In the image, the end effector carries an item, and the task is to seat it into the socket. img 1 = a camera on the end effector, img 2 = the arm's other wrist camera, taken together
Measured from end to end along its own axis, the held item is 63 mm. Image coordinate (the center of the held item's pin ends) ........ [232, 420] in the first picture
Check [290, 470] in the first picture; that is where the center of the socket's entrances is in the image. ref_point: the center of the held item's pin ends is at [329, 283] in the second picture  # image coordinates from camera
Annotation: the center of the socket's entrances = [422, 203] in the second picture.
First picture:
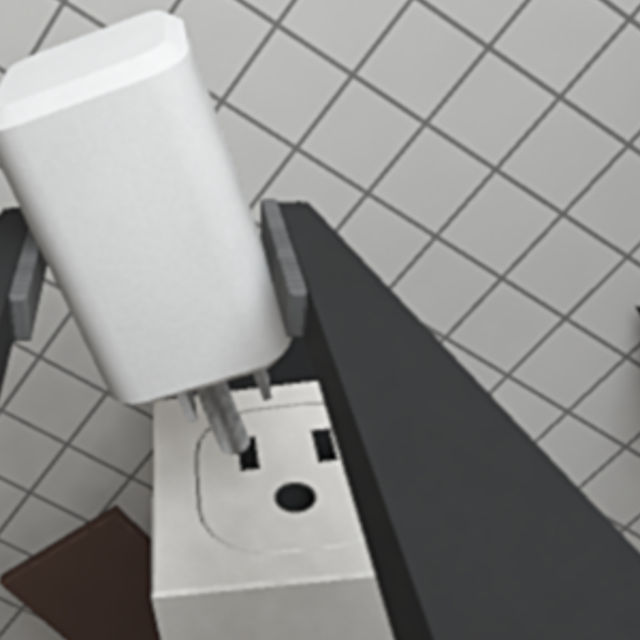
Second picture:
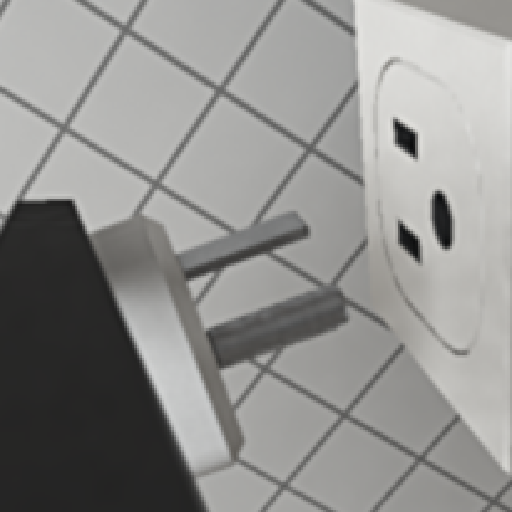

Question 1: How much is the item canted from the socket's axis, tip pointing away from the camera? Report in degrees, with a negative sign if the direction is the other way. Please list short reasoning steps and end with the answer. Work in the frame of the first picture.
If it were straight, the item would be seen about 51° from end-on
It's seen about 51° from end-on
Its tail end leans 51 - 51 = 0°
Answer: 0
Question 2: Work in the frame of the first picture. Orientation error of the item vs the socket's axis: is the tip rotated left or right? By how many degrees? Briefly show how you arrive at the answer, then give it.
Tip at [232, 420]
50 mm back along its center line: [117, 145]
If it were straight, that would be at [186, 127]
The difference has a component of 70.2 px left
At about 7.33 px/mm, that's 70.2 / 7.33 = 9.6 mm
Its tail end leans asin(9.6 / 50) = 11° that way, so its tip points right
Answer: Right, 11 deg
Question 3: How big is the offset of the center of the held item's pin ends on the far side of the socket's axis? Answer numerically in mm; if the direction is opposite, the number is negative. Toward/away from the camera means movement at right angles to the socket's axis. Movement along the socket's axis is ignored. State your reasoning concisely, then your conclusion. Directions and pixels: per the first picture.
The first picture: tip at [232, 420], socket at [290, 470]
The second picture: tip at [329, 283], socket at [422, 203]
Let g be the gap along the axis, d the offset away from the first picture's camera, and s the offset to the right in the first picture
s ≈ -8.0 mm
In the first picture it looks 8.2 mm out along the axis: 0.74 g + 0.68 d + 0.02 s = 8.2
In the second picture it looks 11.4 mm out along the axis: 0.95 g + 0.28 d - 0.11 s = 11.4
Solving: g = 11.0 mm, d = 0.4 mm
Answer: 0.4
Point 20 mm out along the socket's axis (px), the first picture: [277, 369]
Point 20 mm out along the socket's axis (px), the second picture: [245, 235]
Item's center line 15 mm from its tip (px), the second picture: [207, 327]
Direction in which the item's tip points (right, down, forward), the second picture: [0.93, -0.34, -0.15]
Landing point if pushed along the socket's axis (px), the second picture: [422, 267]
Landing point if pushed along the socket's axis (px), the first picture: [240, 473]
